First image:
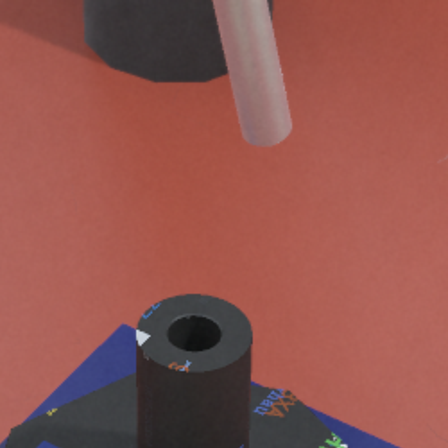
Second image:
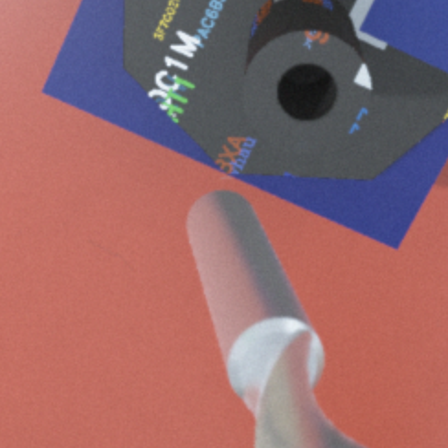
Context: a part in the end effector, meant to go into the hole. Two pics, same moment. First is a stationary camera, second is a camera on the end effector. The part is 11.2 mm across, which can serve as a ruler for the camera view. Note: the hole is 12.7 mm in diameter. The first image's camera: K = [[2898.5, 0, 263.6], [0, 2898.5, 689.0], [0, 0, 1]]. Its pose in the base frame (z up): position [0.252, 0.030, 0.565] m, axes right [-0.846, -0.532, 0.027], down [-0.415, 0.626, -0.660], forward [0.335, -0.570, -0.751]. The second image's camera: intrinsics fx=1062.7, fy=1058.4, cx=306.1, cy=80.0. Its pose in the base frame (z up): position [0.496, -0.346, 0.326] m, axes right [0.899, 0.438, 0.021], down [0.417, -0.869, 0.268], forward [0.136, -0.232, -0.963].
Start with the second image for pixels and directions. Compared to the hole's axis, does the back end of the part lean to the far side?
No
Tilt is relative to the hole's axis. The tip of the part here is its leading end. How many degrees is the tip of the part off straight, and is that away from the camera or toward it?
5.0°, away from the camera
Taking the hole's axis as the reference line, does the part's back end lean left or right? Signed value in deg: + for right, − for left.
10.1
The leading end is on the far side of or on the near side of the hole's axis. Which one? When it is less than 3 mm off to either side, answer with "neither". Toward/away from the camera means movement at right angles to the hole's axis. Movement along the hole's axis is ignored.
Far side
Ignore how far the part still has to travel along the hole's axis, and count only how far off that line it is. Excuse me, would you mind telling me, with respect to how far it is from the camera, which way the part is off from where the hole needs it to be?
Too far from the camera
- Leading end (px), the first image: (267, 132)
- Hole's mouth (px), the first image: (194, 332)
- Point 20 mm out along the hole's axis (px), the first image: (195, 266)
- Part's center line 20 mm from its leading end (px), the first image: (252, 62)
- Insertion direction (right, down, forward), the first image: [-0.03, 0.66, 0.75]
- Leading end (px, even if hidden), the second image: (220, 220)
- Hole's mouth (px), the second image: (306, 93)
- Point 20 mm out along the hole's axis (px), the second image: (309, 122)
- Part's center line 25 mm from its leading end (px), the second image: (242, 277)
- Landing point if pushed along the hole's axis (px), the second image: (235, 117)
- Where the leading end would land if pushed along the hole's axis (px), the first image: (261, 323)
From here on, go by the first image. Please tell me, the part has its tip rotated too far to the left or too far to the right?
Too far to the right.
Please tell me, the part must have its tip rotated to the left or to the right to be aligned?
To the left.
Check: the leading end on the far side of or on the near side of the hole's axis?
Far side
